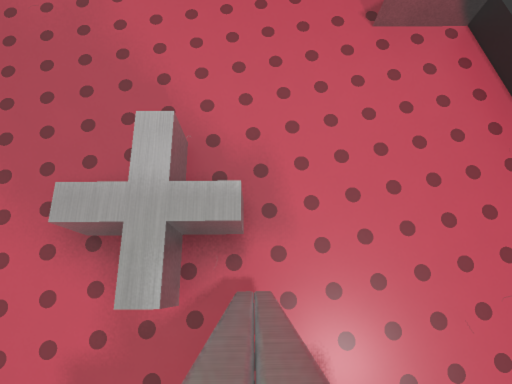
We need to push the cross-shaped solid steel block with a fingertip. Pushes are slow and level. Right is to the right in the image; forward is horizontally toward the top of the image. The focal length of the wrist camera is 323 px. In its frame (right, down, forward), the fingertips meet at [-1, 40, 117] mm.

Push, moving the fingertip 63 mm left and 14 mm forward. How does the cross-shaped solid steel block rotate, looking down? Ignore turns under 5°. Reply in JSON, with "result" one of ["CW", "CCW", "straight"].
{"result": "CW"}

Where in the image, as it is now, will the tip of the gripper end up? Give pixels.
[84, 263]

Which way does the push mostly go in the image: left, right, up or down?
left

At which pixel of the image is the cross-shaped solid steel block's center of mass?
[157, 210]

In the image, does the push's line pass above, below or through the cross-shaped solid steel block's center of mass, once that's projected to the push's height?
Below it

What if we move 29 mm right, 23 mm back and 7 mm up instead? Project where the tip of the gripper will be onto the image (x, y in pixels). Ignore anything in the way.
[344, 377]

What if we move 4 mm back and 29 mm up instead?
[254, 317]
